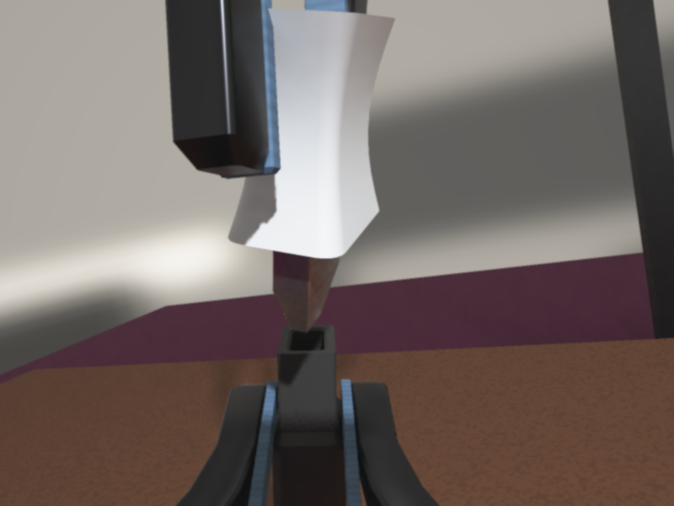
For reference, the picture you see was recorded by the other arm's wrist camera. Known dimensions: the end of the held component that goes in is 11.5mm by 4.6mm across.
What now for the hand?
Swing the held component's rear end 3 degrees to the left and 14 degrees further from the camera, pivoting on its tip. Twist it 19 degrees anticlockwise, as seen from its rear end. Shift the held component 31.6 mm further from the camera. Then guide it straight in.

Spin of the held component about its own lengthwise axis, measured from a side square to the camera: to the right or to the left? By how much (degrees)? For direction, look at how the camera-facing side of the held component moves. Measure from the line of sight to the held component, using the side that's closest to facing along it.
left, 19 degrees

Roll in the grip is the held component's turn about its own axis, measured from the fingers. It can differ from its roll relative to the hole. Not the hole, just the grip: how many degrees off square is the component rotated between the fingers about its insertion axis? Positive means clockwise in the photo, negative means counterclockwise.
-2°

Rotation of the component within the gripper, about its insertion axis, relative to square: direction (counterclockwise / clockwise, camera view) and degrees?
counterclockwise, 2°
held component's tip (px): [306, 321]
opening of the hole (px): [307, 338]
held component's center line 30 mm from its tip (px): [315, 69]
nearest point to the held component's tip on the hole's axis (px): [306, 274]
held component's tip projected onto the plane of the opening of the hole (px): [308, 412]
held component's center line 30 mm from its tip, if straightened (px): [300, 72]
